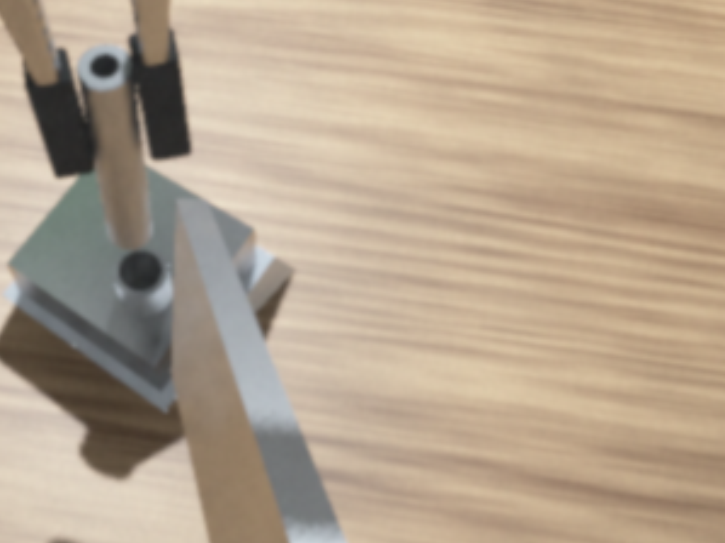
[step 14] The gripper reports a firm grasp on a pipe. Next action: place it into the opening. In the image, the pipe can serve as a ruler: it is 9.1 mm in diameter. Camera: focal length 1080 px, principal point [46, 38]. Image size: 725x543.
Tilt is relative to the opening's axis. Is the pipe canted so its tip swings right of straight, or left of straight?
Left
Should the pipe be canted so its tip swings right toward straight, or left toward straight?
Right
